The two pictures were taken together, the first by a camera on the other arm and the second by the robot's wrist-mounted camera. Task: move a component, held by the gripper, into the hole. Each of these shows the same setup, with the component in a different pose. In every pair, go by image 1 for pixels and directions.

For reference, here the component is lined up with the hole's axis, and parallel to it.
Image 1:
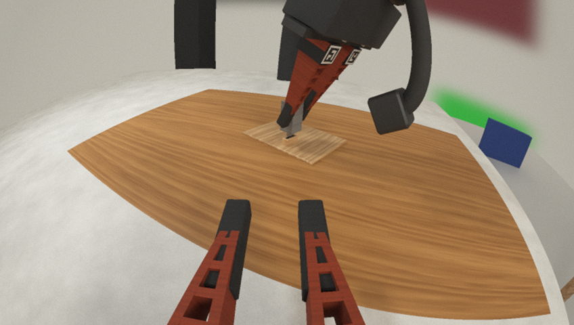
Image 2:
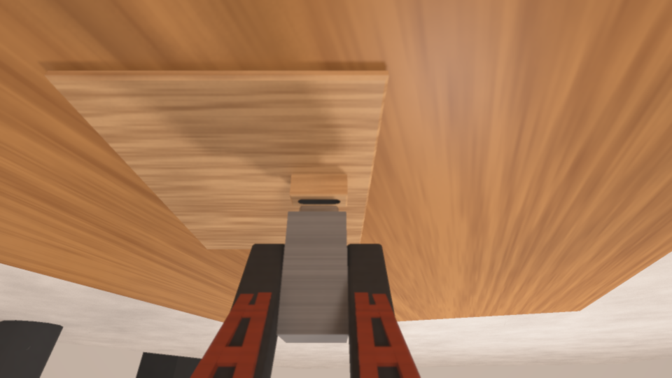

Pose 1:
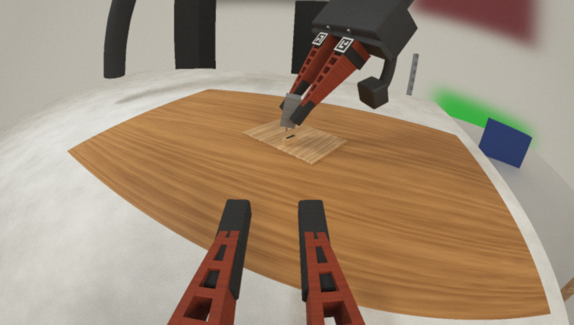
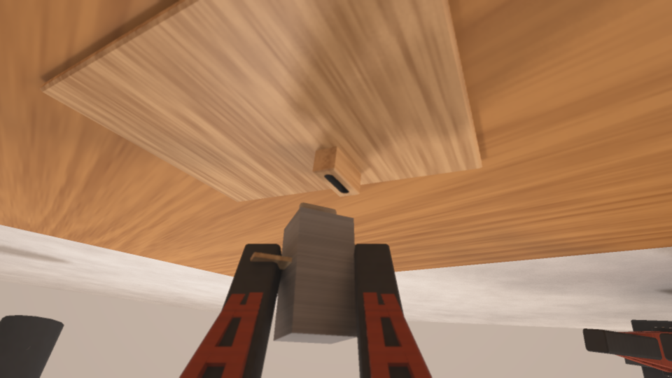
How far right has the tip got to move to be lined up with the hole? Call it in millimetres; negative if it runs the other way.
4.2

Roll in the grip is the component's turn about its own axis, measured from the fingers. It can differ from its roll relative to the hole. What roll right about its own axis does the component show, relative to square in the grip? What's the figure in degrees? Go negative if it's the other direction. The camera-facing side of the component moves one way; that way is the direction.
-24.5

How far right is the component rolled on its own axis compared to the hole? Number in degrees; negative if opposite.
38.1

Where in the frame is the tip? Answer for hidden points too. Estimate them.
(286, 129)

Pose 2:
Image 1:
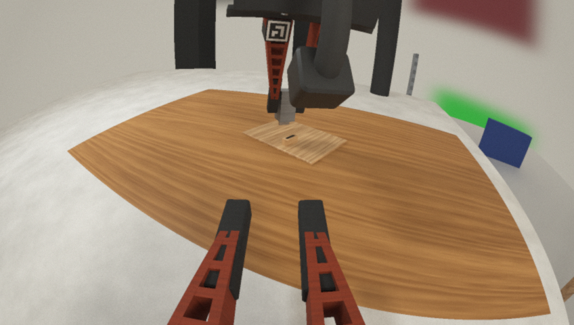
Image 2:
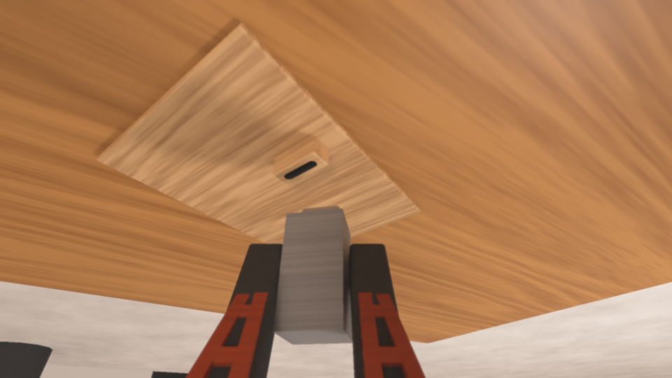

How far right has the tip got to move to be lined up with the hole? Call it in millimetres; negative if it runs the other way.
7.0

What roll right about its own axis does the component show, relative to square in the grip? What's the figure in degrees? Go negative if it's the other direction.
10.4

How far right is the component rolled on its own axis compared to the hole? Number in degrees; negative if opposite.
-26.1

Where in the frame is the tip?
(283, 124)

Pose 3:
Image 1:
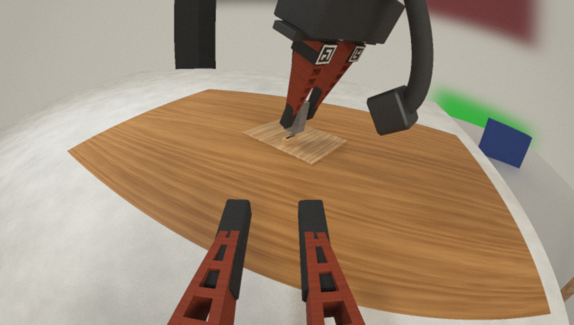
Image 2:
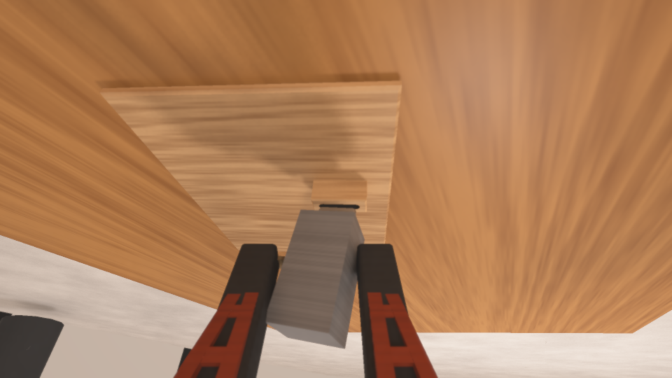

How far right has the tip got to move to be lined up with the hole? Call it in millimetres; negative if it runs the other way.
-2.4

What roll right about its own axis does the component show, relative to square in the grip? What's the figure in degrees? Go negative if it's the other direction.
14.7

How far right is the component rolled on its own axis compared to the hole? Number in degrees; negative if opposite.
10.1

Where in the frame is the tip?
(292, 135)

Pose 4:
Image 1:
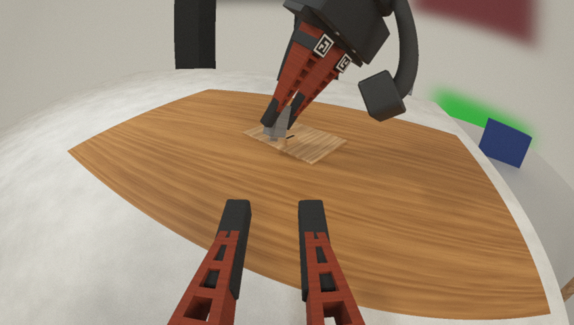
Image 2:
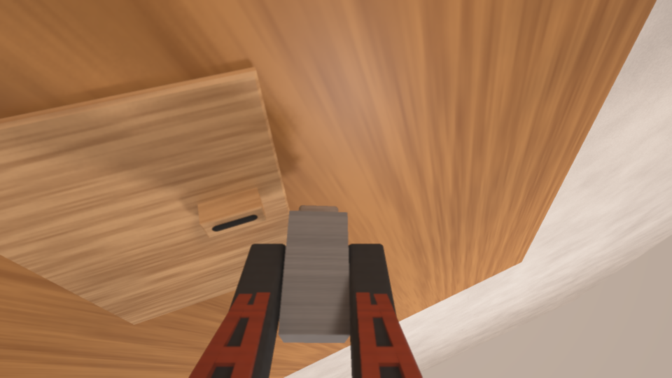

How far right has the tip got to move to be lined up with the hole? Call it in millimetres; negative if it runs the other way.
16.5

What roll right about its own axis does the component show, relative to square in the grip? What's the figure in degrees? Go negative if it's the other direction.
-3.7

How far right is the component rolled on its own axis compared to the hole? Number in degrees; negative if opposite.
-3.7

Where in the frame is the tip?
(272, 141)

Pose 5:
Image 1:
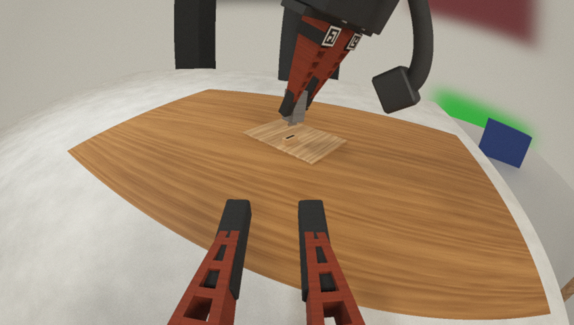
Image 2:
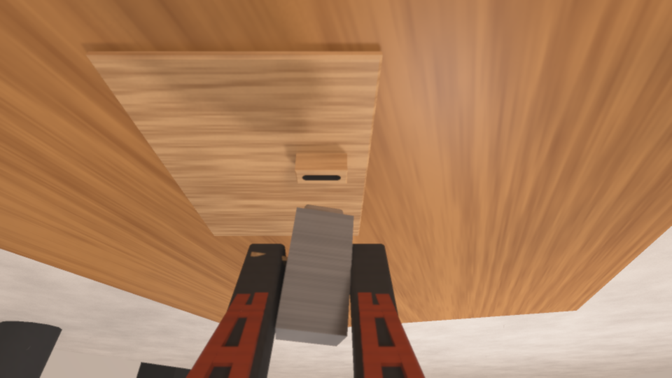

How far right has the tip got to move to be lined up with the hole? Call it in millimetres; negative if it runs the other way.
-1.2

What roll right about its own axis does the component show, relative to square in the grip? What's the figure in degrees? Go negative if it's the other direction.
-9.0

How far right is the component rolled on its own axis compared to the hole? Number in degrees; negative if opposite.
-8.9

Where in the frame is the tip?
(292, 125)
